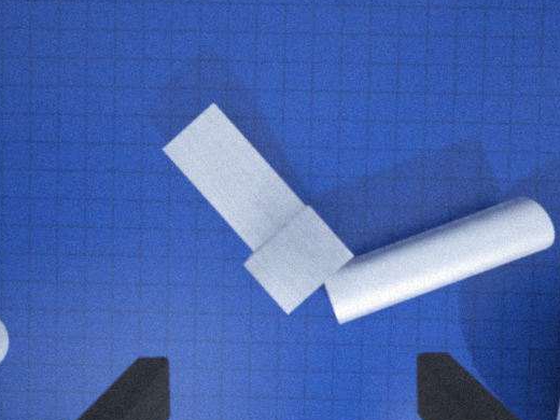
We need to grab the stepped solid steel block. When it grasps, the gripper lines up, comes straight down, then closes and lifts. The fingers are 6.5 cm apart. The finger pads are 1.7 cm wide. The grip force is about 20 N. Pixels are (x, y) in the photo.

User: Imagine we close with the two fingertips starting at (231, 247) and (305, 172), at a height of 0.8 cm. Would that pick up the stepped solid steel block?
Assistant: Yes.
